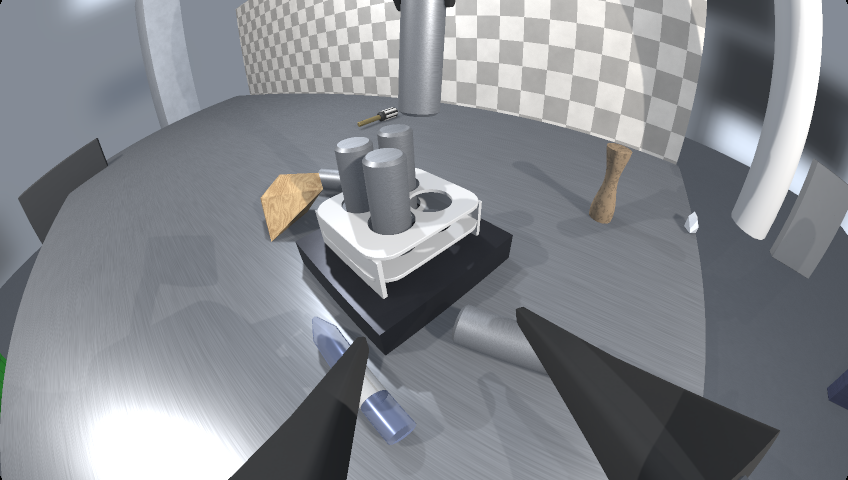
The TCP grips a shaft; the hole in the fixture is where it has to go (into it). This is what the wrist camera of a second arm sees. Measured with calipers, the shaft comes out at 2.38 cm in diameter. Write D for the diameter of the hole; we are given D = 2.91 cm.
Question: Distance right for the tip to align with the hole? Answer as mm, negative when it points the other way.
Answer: +5

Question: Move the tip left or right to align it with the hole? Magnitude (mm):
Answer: right, 5 mm

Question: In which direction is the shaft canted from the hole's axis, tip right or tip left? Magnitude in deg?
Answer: left, 4.6°

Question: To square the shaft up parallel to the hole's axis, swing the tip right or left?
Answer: right

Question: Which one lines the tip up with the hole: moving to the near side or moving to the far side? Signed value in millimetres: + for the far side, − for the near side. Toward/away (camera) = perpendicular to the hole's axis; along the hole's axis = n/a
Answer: -1

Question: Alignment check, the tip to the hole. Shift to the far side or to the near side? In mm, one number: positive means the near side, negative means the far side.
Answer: +1

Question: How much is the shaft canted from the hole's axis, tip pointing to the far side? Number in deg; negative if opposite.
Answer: -2.6

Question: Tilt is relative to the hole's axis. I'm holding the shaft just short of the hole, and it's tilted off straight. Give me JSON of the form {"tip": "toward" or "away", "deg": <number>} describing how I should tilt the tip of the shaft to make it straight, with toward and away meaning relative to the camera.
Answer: {"tip": "away", "deg": 2.6}
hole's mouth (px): [430, 200]
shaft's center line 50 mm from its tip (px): [422, 26]
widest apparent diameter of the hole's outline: 44 px
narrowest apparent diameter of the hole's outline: 23 px
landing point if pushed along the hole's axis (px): [422, 199]
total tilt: 5.3°
